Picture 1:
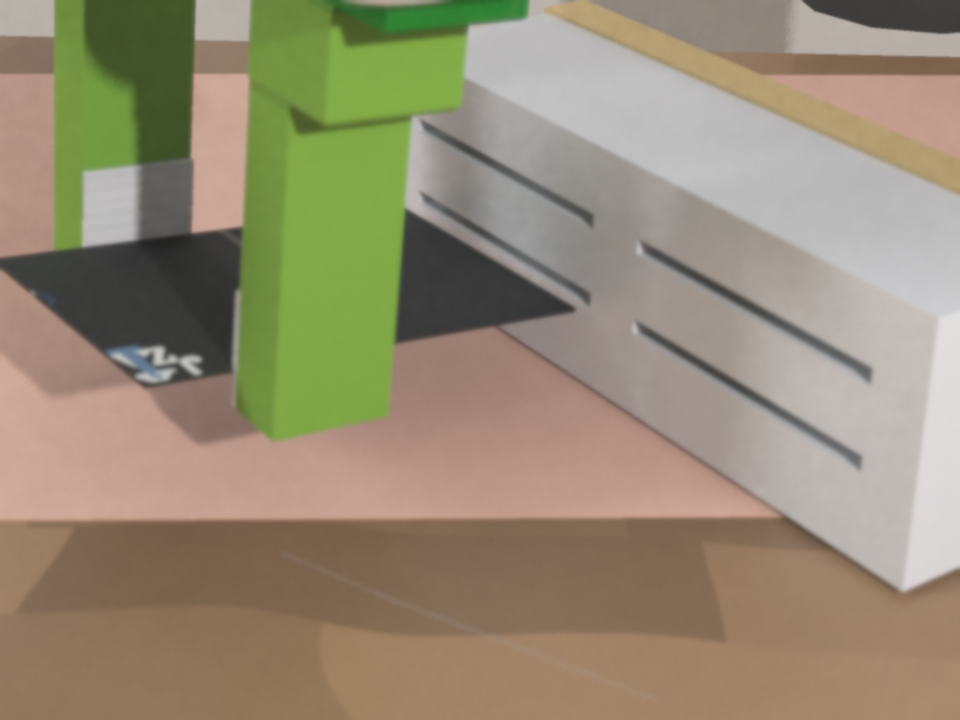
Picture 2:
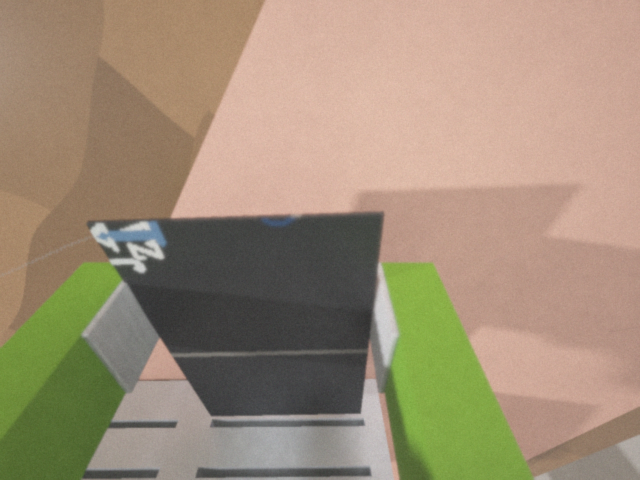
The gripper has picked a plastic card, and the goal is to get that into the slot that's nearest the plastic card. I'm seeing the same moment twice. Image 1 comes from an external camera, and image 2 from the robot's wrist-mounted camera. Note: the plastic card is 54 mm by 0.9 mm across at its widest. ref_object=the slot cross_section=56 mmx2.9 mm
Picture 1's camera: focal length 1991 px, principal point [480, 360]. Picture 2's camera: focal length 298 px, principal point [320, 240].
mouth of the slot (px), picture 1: [499, 245]
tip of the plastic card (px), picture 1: [485, 256]
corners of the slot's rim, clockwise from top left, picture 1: [418, 189], [590, 292], [590, 307], [418, 203]
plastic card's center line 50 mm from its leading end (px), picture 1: [255, 291]
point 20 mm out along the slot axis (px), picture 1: [410, 270]
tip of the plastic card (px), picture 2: [285, 414]
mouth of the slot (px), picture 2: [288, 422]
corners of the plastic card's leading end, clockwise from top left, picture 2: [215, 414], [356, 411], [357, 414], [215, 416]
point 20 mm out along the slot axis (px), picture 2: [284, 389]
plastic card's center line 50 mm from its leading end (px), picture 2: [264, 333]
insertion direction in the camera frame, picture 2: [0.00, 0.86, 0.52]
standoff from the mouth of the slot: 3.7 mm
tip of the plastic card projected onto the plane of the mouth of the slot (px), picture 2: [286, 419]
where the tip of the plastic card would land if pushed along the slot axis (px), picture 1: [501, 251]
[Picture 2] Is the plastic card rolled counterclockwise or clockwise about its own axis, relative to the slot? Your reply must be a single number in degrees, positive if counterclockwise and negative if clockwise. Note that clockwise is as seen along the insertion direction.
0
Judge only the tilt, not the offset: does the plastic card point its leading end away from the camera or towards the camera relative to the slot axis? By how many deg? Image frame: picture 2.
away, 7°
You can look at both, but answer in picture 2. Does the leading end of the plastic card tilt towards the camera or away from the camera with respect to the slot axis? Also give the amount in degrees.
away, 7°
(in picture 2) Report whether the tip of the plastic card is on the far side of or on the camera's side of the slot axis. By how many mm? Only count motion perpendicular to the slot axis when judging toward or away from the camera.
far side, 1.1 mm
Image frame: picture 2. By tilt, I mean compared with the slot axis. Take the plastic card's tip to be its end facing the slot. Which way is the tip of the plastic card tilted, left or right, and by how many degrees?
Right, 4 degrees
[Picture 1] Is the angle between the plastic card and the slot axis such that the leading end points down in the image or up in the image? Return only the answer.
down
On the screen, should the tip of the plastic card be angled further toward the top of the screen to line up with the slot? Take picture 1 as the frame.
Yes
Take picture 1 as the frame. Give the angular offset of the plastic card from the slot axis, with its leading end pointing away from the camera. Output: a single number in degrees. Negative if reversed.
6
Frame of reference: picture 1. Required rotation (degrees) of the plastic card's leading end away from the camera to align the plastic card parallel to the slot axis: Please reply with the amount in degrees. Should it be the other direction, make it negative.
-6
